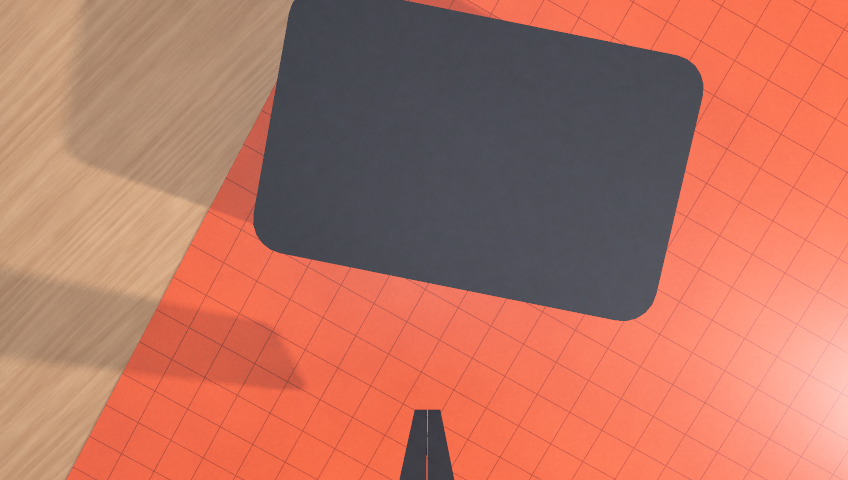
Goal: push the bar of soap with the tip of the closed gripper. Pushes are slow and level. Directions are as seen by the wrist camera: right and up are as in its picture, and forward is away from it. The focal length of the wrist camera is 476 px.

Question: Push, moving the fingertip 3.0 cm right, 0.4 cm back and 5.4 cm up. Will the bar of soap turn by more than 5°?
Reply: Yes

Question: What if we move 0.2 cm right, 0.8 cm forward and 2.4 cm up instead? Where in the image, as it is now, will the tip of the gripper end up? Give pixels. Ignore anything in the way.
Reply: (434, 331)

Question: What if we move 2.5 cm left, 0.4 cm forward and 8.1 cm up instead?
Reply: (330, 113)

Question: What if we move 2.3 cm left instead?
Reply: (336, 433)

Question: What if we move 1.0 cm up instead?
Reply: (427, 391)
